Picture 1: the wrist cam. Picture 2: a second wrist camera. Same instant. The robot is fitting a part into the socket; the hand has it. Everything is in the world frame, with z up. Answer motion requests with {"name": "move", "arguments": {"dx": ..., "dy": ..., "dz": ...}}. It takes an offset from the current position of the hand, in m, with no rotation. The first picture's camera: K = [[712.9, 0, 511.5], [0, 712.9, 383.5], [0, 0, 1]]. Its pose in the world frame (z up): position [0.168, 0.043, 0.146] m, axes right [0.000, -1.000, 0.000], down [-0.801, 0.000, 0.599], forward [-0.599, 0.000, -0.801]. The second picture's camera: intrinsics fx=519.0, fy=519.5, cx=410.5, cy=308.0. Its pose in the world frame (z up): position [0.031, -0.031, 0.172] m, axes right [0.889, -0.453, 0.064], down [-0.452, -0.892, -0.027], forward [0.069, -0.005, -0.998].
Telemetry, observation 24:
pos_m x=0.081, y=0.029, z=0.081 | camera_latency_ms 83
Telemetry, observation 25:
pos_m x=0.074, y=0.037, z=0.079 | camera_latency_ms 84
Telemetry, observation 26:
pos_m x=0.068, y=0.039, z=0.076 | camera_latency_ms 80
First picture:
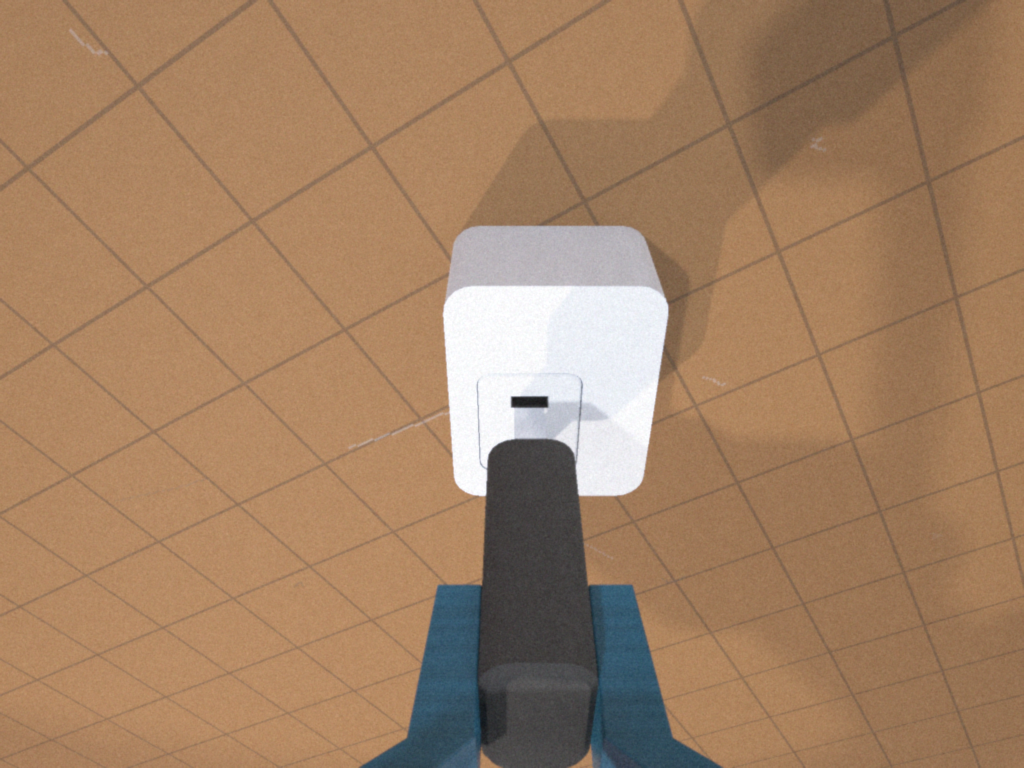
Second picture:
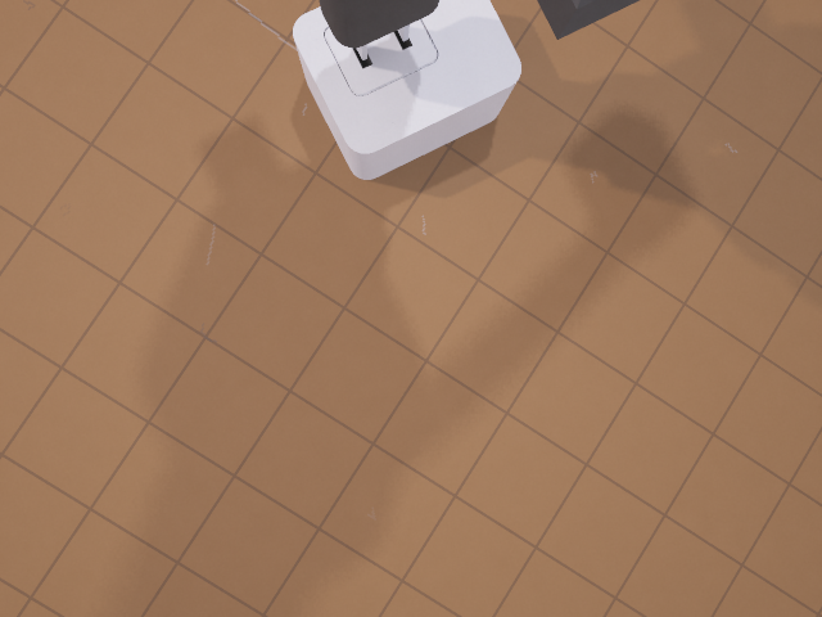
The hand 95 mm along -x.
{"name": "move", "arguments": {"dx": -0.095, "dy": 0.000, "dz": 0.000}}

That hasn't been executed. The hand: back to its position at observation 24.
{"name": "move", "arguments": {"dx": 0.013, "dy": -0.010, "dz": 0.005}}
